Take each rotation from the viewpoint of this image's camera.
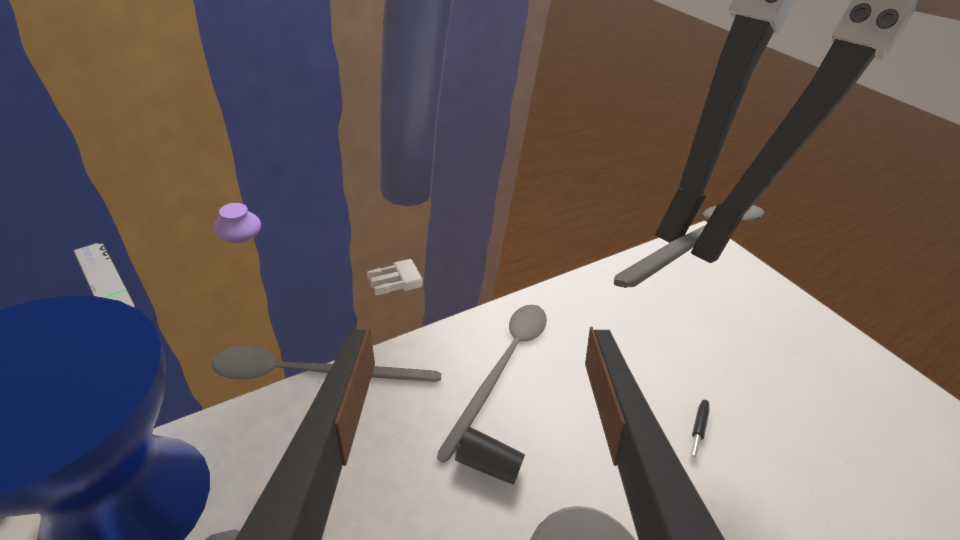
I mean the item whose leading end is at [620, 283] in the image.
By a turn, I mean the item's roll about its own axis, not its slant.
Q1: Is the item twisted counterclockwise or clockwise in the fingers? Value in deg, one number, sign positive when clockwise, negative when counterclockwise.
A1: -21
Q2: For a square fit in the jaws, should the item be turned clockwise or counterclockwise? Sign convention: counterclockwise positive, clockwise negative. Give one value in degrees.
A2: -21
